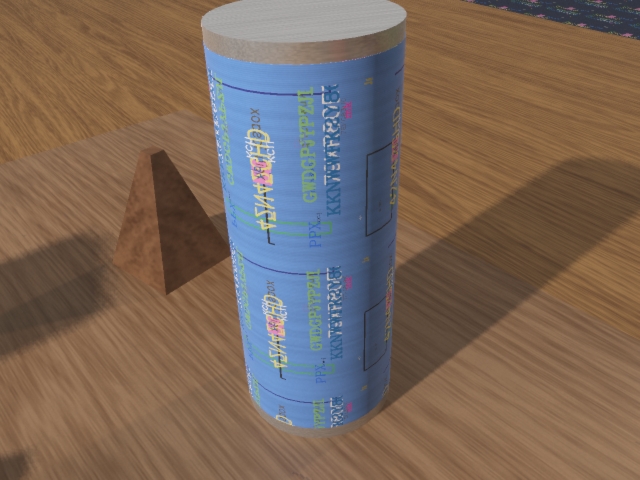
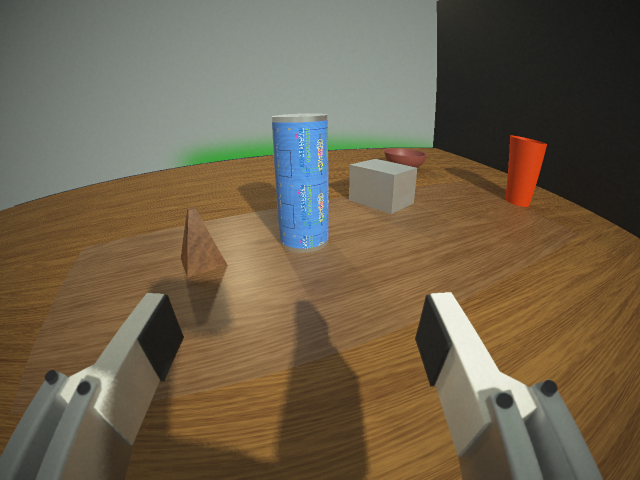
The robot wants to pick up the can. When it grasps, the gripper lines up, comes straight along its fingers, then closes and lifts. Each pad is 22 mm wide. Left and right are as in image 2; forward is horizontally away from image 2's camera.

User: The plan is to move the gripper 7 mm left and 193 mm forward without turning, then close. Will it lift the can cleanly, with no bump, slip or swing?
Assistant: No.

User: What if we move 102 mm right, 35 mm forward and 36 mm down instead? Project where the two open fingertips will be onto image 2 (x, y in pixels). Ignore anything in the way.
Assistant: (412, 322) and (540, 307)

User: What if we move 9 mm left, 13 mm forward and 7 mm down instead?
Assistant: (174, 308) and (386, 310)

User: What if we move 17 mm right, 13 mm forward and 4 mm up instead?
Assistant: (223, 289) and (451, 285)

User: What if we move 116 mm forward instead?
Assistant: (243, 205) and (371, 202)
